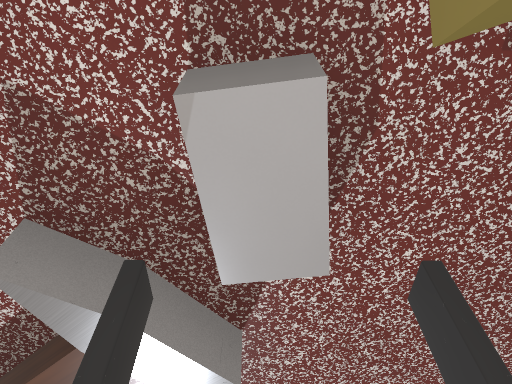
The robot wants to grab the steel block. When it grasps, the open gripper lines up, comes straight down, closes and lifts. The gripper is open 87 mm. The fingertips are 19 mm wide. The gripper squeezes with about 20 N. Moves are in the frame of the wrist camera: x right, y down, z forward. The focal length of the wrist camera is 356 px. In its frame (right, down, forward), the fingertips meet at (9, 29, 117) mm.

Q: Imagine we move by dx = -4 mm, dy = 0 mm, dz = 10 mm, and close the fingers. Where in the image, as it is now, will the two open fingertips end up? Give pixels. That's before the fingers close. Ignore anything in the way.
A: (147, 273) and (390, 273)

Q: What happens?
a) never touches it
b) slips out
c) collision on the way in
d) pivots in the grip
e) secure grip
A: a
